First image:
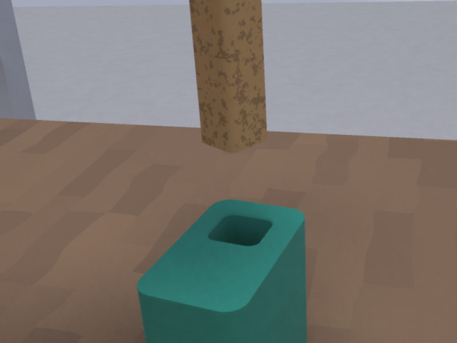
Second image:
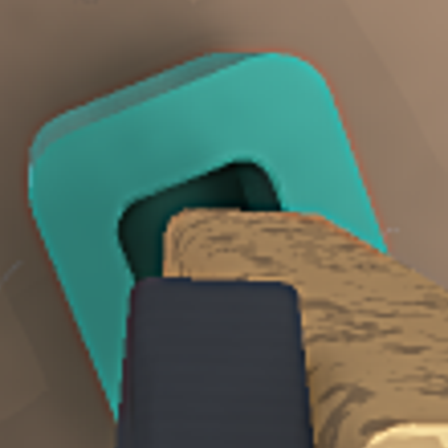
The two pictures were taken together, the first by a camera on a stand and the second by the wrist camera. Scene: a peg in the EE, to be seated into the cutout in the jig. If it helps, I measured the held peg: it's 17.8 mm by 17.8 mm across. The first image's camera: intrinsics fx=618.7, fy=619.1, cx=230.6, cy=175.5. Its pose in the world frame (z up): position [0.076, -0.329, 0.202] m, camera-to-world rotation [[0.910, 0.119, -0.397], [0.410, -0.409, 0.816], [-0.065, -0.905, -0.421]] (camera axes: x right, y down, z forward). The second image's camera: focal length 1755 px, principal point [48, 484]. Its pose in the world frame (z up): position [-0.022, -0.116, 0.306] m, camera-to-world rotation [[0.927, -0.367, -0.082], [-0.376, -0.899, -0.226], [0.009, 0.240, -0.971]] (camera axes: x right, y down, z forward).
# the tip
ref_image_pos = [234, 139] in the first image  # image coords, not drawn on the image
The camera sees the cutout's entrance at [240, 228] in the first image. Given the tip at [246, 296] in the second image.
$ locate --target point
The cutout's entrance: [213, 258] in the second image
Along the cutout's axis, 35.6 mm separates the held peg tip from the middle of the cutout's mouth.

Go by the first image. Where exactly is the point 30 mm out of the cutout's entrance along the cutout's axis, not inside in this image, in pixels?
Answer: [235, 154]

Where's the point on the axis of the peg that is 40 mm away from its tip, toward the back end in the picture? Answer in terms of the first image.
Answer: [226, 24]

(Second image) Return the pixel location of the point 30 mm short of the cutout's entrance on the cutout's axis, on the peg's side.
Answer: [241, 290]

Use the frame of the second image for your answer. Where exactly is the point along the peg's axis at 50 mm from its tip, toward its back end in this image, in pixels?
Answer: [330, 390]

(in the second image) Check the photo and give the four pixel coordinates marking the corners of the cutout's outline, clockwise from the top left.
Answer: [107, 213], [261, 150], [317, 303], [166, 363]

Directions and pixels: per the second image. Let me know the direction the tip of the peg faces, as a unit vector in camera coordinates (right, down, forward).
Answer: [-0.02, -0.25, 0.97]

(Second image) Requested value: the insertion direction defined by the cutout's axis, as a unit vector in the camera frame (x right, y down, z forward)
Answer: [-0.01, -0.24, 0.97]

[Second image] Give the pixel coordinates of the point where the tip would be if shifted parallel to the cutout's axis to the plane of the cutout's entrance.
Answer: [212, 257]

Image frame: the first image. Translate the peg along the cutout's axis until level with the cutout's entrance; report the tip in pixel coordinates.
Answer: [240, 228]

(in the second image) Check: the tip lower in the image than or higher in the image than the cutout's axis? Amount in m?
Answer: 0.000 m

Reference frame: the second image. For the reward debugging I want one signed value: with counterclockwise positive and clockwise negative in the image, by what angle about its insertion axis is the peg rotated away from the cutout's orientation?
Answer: -24°

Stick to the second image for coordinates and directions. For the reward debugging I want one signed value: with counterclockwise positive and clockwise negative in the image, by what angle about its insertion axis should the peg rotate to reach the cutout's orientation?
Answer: 24°

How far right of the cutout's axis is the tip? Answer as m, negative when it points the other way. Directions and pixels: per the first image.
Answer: 0.000
